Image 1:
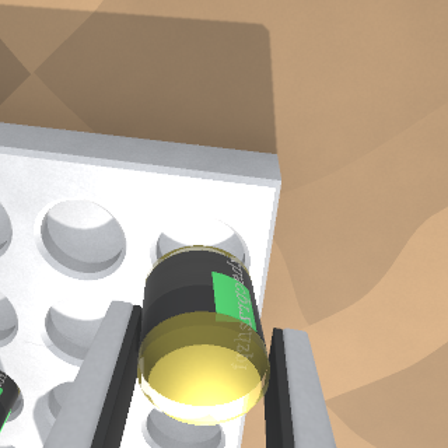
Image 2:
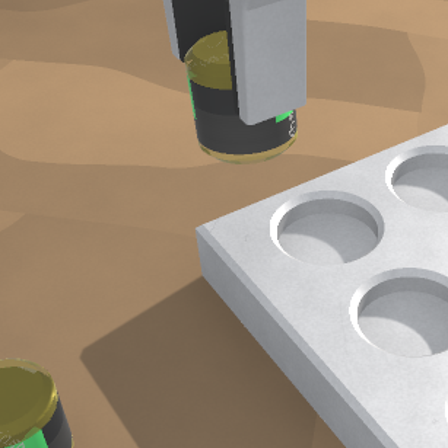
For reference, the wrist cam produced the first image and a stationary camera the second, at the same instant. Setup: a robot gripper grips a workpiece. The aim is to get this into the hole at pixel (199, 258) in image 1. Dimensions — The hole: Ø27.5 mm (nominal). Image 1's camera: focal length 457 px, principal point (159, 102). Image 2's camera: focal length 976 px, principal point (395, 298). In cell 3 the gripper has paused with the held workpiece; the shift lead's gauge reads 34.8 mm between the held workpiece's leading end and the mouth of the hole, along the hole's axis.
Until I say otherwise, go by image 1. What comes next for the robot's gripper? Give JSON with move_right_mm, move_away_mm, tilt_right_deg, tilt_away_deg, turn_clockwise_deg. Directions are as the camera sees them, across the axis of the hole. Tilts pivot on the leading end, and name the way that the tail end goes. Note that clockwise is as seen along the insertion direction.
{"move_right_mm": -0.5, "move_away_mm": 20.4, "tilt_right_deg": -8, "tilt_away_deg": -2, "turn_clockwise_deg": 0}
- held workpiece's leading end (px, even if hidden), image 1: (197, 282)
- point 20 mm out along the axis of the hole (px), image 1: (192, 306)
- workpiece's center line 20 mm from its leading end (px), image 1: (202, 363)
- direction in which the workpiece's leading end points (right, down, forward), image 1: [0.03, -0.36, 0.93]
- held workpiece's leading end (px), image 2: (249, 143)
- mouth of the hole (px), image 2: (327, 226)
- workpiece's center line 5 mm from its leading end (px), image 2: (246, 124)
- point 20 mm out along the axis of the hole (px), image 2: (325, 167)
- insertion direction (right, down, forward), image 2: [-0.03, 0.70, 0.71]
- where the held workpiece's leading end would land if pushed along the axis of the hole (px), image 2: (259, 252)
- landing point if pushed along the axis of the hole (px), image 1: (208, 200)
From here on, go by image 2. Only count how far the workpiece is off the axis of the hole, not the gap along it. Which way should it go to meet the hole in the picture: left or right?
Right
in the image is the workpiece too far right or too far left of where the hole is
too far left
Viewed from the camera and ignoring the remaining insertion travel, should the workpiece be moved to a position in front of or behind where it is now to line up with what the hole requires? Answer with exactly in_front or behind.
behind
